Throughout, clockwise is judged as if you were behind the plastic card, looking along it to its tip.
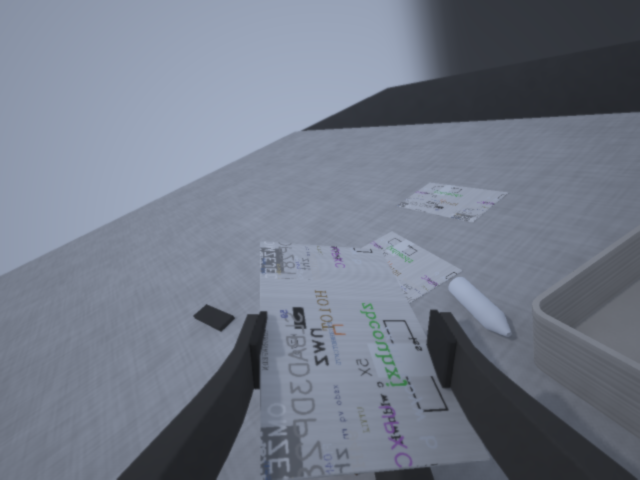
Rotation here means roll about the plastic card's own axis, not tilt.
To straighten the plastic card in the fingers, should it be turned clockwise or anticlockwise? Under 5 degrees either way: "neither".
Anticlockwise
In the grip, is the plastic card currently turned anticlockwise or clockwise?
Clockwise
